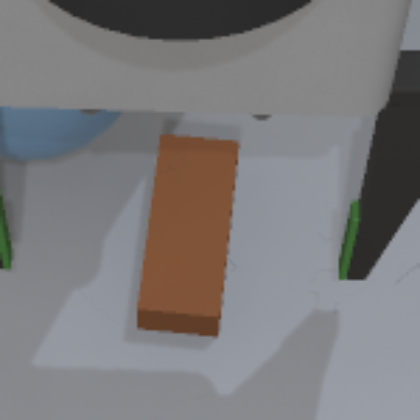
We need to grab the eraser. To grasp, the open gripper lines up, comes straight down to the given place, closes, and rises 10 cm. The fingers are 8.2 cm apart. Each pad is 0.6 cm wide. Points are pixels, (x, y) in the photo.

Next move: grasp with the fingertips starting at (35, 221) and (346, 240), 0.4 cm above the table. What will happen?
It's held firmly, and lifts cleanly.
